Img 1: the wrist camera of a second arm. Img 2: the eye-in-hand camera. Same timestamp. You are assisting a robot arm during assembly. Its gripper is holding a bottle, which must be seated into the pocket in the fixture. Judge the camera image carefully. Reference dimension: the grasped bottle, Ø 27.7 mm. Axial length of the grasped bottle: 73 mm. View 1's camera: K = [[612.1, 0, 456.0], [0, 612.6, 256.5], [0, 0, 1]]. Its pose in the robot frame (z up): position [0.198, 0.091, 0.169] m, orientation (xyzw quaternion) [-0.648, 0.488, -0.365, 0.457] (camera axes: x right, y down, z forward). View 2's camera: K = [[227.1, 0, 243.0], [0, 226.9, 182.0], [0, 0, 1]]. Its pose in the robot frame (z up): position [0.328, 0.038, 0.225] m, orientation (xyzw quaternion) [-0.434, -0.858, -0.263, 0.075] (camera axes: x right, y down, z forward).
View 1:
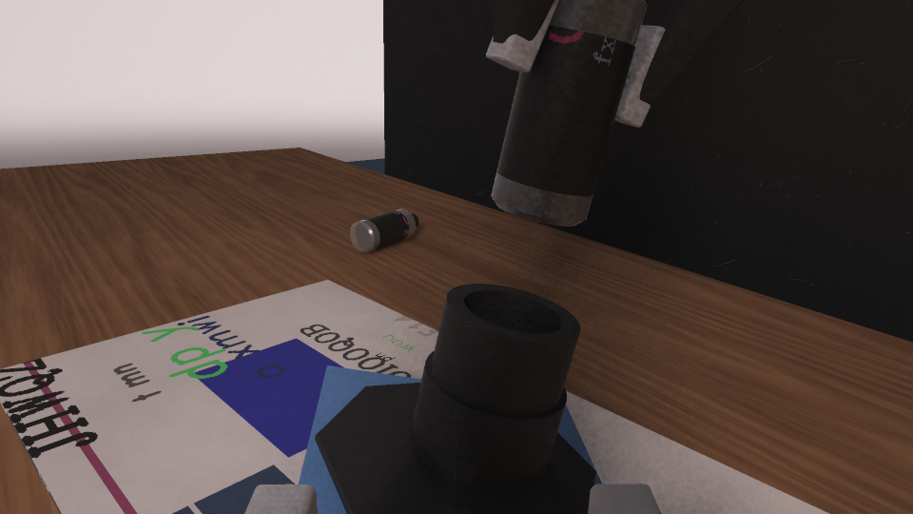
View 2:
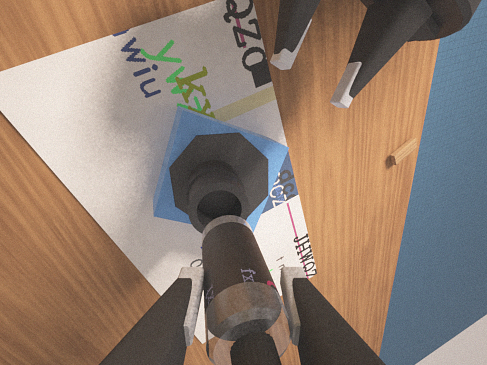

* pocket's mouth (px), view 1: (513, 310)
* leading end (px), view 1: (536, 212)
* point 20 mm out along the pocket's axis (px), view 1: (529, 248)
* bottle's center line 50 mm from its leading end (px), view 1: (584, 31)
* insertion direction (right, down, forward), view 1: [-0.21, 0.93, 0.29]
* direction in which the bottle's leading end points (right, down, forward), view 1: [-0.21, 0.93, 0.30]
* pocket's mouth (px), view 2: (219, 211)
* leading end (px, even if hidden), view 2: (227, 235)
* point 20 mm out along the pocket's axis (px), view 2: (222, 226)
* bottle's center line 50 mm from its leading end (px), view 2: (245, 316)
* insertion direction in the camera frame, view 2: [-0.19, -0.35, 0.92]
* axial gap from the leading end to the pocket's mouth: 31 mm
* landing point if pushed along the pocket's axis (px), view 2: (221, 210)
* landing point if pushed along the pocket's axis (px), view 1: (511, 311)
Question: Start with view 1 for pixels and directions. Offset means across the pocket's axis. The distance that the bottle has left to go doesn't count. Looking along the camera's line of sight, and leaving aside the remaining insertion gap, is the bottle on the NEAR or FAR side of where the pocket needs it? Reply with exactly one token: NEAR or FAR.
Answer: NEAR
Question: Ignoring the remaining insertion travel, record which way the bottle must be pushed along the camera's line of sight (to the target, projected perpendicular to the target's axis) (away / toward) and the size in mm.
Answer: Away, 1 mm
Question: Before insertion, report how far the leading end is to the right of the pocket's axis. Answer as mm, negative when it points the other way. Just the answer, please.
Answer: 0
